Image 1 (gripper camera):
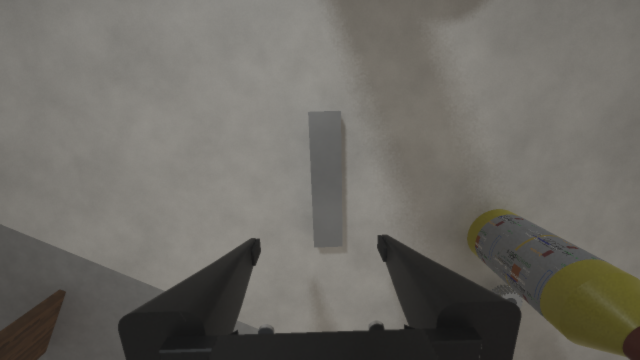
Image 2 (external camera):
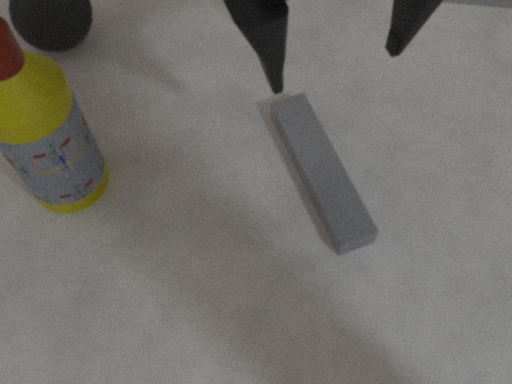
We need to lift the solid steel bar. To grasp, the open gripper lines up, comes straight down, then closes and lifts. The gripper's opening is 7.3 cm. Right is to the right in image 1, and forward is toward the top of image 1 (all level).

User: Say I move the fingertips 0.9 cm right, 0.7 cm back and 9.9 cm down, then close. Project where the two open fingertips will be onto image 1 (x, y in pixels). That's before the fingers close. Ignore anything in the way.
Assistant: (289, 201) and (363, 199)

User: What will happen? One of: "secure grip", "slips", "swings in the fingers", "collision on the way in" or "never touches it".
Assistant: secure grip

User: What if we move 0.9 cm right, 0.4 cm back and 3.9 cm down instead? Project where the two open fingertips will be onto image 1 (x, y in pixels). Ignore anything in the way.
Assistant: (283, 224) and (377, 221)

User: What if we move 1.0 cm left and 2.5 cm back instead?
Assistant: (247, 279) and (359, 275)

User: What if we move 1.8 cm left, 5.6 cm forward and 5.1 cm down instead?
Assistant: (245, 145) and (342, 142)

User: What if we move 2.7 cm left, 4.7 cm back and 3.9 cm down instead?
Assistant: (239, 274) and (329, 271)

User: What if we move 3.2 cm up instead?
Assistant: (247, 276) and (391, 271)

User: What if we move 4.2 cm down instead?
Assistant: (270, 218) and (364, 215)

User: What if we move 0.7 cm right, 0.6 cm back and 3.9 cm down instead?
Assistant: (280, 226) and (375, 224)
